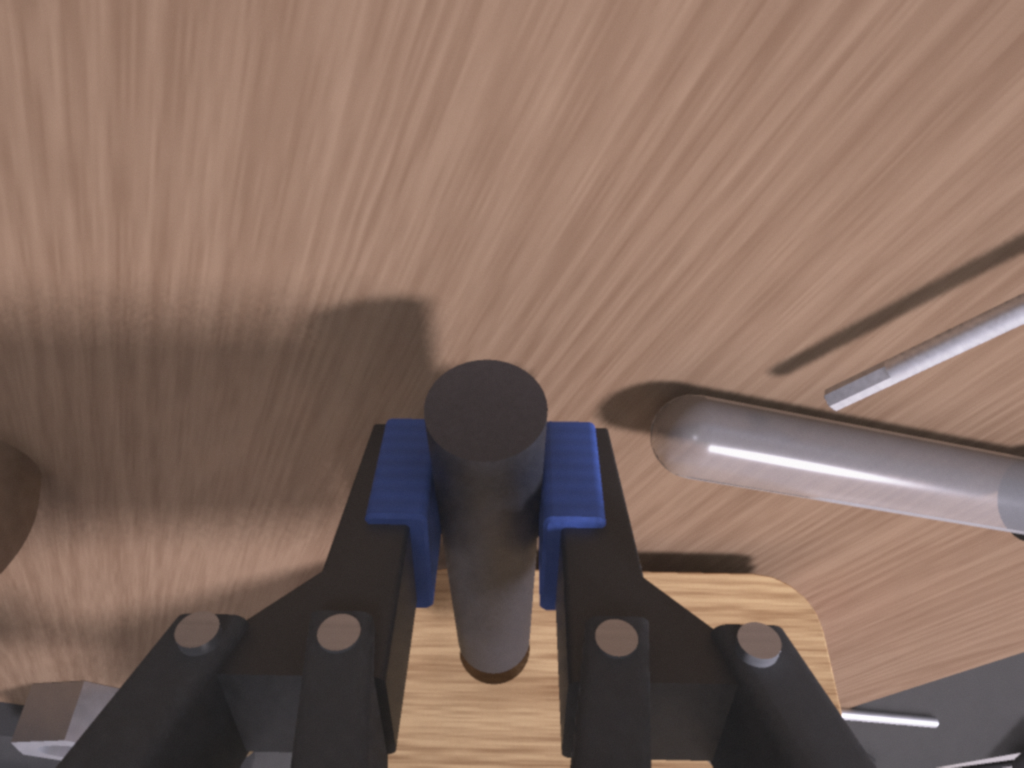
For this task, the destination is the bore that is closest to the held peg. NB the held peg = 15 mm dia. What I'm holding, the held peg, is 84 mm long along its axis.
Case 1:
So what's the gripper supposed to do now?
It's lined up and straight, so guide it straight in.
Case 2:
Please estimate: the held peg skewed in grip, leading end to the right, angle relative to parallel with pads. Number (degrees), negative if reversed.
0
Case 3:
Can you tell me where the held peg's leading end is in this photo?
(493, 636)
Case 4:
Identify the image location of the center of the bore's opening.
(494, 647)
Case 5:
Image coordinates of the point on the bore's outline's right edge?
(529, 646)
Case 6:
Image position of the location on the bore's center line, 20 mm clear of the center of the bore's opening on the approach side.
(493, 615)
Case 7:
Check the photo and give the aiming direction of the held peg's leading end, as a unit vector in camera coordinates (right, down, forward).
[-0.01, 0.59, 0.80]
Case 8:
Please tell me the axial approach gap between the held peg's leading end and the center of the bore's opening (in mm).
7.4 mm
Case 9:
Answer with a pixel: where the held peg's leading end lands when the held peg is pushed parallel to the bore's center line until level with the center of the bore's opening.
(494, 647)
